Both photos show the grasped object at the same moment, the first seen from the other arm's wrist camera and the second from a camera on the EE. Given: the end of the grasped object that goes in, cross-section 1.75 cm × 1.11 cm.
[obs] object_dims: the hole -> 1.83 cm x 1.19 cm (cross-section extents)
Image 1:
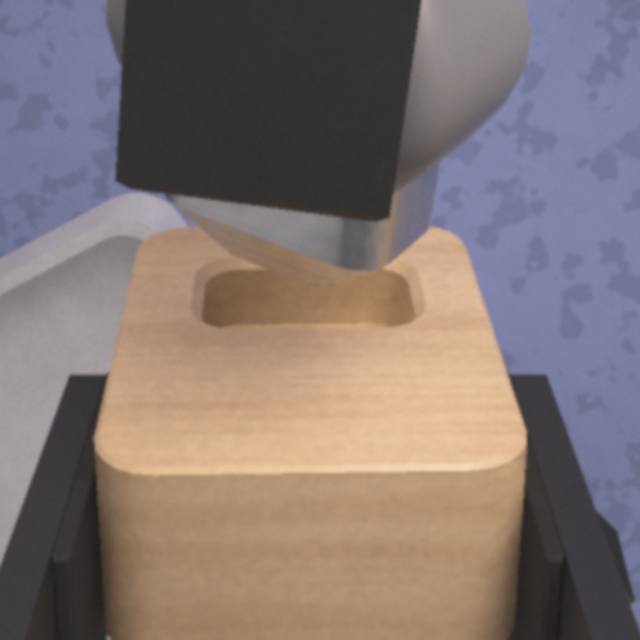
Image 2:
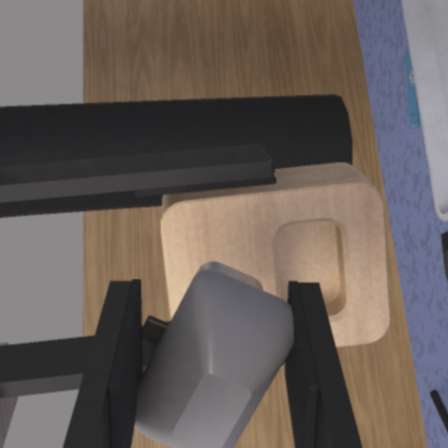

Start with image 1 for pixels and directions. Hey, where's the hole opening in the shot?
(307, 290)

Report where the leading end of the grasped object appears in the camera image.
(290, 255)

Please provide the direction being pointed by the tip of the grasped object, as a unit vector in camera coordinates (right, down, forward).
[-0.11, 0.92, 0.37]

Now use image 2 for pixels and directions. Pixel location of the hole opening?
(312, 272)

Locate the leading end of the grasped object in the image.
(213, 302)

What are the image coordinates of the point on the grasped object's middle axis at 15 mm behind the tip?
(212, 355)

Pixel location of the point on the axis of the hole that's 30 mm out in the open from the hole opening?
(349, 350)

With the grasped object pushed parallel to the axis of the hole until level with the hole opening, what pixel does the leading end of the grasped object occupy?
(210, 275)

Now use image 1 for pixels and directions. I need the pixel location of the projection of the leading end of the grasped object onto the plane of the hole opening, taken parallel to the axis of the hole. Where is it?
(291, 405)

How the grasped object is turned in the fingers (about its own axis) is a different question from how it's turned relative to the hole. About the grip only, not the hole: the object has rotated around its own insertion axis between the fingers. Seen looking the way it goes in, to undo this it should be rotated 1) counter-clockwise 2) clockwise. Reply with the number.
1

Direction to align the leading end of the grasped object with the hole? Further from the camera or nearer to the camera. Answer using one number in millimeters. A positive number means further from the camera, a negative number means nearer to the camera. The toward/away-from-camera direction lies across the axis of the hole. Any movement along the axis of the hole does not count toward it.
18.4

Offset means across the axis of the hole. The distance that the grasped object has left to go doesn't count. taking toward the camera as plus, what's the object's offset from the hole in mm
+18.4 mm

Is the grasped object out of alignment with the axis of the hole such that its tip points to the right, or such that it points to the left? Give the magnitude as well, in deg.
6 deg left

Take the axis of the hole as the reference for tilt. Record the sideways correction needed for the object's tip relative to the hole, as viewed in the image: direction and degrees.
Right, 6°

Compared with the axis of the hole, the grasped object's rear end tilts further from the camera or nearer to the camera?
nearer

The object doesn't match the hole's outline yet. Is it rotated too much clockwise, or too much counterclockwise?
It's rotated too much clockwise.

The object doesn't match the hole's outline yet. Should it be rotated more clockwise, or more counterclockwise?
It should be rotated more counterclockwise.

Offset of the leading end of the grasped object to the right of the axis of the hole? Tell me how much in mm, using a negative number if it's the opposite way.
-1.3
